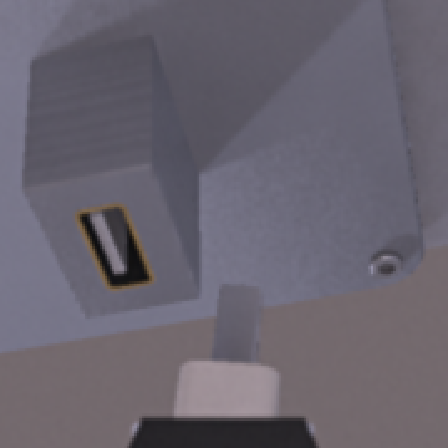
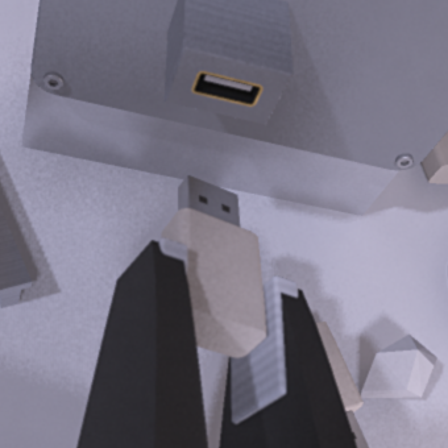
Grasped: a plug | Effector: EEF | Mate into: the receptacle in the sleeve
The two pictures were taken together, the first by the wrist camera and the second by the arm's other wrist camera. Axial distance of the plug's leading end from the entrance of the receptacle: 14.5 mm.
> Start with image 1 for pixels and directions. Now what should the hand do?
Tilt the plug's rear end 7° right, pivoting on its leading end. Roll it 13° counterclockwise, as seen from its rear end. Shift the plug 1.39 cm left and 0.42 cm farther from the camera. Then slide it straight in.
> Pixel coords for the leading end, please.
(241, 320)
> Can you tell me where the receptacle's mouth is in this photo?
(115, 248)
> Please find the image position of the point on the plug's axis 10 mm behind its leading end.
(232, 395)
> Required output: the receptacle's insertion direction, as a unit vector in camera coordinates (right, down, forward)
[-0.02, -0.85, 0.52]
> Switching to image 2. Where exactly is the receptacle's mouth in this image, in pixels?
(227, 89)
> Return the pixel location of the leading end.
(208, 191)
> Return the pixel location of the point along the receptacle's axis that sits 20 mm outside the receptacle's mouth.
(227, 166)
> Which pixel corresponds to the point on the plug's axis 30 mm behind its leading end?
(213, 308)
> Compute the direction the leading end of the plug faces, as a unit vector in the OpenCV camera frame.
[-0.03, -0.80, 0.60]
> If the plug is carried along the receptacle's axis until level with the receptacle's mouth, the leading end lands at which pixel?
(208, 137)
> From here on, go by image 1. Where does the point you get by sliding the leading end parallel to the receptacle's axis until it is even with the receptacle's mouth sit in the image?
(237, 222)
